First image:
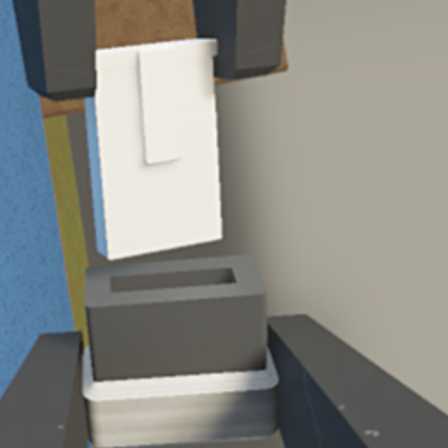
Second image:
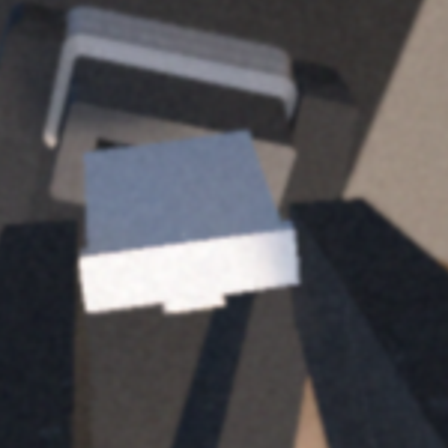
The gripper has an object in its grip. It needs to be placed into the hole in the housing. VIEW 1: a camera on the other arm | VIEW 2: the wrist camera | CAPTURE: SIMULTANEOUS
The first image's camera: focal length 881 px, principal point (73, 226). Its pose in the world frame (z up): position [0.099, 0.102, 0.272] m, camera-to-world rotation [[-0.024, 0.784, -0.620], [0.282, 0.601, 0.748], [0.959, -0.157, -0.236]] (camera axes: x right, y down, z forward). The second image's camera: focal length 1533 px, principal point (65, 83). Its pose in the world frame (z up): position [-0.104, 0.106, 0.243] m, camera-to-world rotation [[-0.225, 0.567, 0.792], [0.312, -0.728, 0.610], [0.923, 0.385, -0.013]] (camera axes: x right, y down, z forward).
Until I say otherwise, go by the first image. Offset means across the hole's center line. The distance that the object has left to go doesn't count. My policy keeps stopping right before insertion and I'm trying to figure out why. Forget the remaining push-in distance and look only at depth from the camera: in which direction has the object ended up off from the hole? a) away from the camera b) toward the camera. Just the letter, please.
a
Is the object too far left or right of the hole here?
left
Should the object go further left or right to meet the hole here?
right
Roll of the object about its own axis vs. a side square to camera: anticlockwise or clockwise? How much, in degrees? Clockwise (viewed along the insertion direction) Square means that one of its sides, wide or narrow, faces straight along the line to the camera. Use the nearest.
23.3 degrees anticlockwise
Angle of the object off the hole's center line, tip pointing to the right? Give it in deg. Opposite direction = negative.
0.3
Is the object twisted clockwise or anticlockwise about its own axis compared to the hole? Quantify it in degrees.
20.8 degrees anticlockwise
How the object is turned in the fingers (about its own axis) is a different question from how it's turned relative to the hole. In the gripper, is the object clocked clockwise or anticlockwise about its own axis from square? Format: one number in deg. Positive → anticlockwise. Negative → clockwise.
3.7
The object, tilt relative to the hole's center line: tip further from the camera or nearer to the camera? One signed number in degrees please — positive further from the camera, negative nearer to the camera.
-9.2
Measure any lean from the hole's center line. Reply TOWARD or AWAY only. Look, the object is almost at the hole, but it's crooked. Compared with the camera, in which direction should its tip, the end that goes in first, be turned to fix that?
AWAY
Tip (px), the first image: (159, 246)
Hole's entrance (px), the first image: (171, 280)
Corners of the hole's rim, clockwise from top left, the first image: (109, 276), (231, 267), (236, 283), (110, 293)
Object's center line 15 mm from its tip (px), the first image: (152, 141)
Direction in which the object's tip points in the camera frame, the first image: [0.09, 0.96, 0.26]
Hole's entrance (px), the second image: (171, 173)
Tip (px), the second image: (168, 161)
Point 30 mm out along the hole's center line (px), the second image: (180, 338)
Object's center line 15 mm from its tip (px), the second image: (178, 215)
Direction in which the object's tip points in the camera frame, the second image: [0.00, -0.29, 0.96]
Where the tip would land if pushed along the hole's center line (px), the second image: (167, 144)
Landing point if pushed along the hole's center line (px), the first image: (161, 269)
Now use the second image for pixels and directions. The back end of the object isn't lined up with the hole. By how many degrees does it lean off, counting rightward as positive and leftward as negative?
+2.8°
